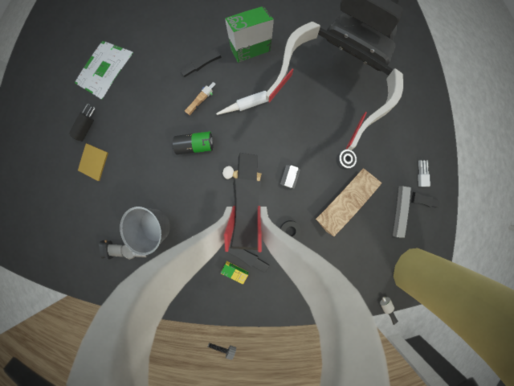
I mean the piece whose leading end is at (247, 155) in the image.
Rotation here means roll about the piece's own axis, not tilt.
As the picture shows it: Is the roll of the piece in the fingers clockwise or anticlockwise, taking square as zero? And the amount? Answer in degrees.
Clockwise, 15°
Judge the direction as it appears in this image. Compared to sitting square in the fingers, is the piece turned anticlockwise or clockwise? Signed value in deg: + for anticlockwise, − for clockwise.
-15
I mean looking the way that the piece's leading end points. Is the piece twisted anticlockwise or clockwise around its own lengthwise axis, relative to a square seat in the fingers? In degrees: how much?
Clockwise, 15°
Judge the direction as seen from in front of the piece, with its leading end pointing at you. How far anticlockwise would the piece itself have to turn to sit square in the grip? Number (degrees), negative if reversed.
-15
